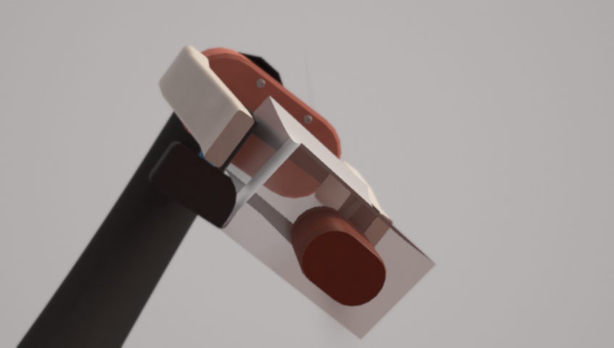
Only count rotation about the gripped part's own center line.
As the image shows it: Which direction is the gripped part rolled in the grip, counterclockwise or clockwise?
Clockwise
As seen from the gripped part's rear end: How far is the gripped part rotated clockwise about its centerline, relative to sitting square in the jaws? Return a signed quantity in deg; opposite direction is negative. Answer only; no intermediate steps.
-5
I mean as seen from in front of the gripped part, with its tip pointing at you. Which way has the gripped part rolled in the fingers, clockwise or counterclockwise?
Clockwise
